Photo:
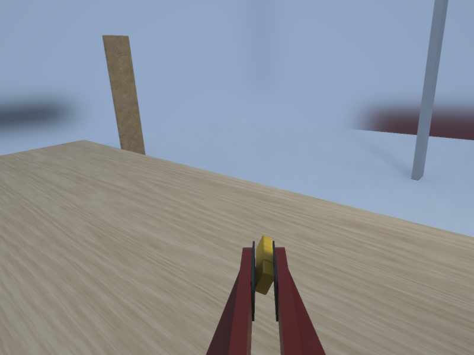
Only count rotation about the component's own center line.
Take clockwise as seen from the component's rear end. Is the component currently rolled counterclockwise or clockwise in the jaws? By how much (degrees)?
clockwise, 24.7°
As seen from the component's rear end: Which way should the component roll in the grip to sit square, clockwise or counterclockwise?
counterclockwise
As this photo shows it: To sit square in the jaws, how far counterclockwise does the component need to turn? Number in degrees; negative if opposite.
24.7
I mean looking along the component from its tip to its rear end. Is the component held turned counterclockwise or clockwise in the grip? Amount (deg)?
counterclockwise, 24.7°
